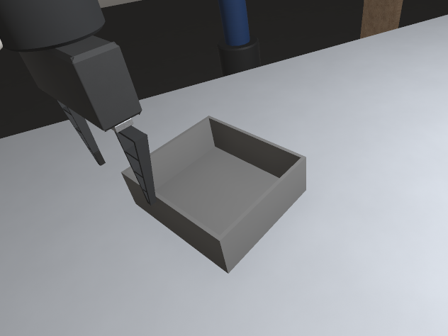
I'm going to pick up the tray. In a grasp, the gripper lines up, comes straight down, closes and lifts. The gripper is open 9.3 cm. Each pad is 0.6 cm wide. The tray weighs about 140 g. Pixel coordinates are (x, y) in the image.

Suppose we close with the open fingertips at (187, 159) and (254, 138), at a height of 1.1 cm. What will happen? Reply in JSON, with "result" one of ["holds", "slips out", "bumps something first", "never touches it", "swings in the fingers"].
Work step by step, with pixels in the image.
Way in: a finger hits the tray at (179, 136).
Answer: {"result": "bumps something first"}
